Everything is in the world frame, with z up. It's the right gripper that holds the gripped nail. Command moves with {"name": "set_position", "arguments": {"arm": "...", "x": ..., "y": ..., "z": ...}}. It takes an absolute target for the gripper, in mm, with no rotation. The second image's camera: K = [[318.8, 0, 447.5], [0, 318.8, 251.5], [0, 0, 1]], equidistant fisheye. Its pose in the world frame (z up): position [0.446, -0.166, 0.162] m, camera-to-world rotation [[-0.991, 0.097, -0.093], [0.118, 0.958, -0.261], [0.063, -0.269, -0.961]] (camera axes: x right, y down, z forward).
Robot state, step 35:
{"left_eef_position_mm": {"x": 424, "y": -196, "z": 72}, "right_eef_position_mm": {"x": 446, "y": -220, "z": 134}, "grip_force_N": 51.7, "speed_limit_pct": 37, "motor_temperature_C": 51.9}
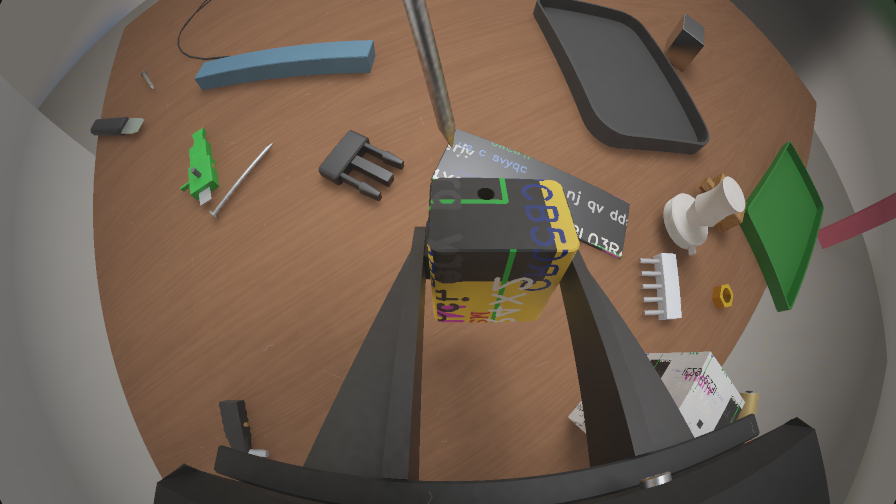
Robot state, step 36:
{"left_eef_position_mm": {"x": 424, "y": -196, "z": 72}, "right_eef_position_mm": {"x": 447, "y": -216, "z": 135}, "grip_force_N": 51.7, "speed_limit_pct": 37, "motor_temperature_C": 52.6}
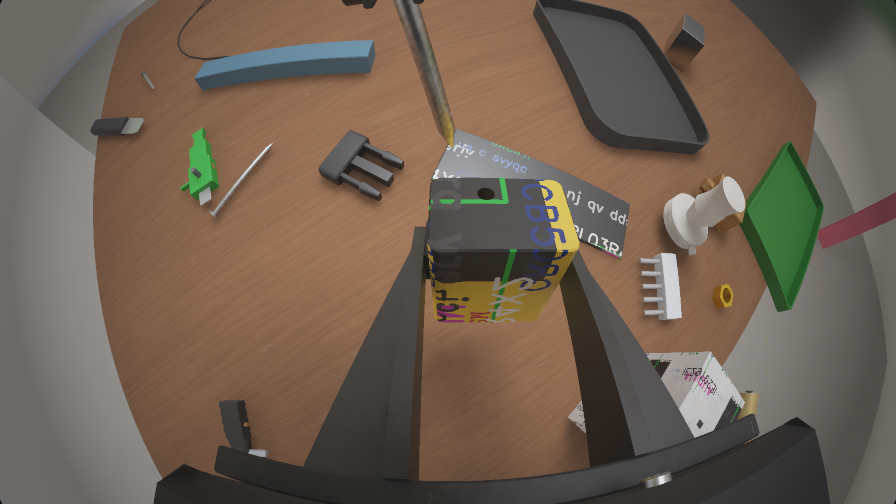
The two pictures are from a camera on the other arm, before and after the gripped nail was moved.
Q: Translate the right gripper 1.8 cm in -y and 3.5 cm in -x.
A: {"name": "set_position", "arguments": {"arm": "right", "x": 412, "y": -234, "z": 135}}

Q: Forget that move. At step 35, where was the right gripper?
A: {"x": 446, "y": -220, "z": 134}

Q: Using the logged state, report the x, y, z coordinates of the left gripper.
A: {"x": 424, "y": -196, "z": 72}

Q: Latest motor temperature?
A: 52.6 C
